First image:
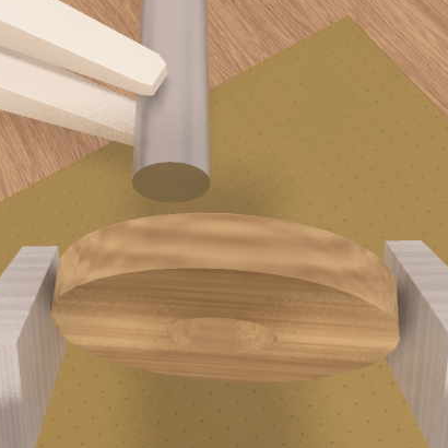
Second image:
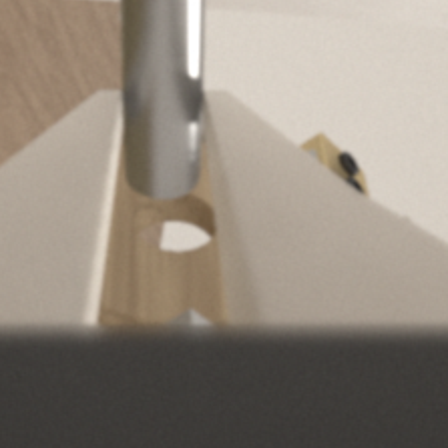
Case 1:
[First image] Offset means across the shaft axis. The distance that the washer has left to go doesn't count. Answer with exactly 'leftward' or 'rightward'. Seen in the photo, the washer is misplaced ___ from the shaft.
rightward
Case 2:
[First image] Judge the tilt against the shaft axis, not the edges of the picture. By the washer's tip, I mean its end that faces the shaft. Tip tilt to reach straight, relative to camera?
2° away from the camera.
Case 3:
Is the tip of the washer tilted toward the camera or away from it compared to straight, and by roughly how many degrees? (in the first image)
Toward the camera, 2°
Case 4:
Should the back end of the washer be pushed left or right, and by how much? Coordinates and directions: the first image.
Right, 4°
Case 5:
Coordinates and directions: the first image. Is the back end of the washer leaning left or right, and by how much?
Left, 4°
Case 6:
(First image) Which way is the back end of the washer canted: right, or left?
It's canted left.
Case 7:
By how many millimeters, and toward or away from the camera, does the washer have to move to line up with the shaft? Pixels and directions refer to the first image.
2.1 mm away from the camera.
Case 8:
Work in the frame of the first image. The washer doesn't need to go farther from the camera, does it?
Yes, it does.
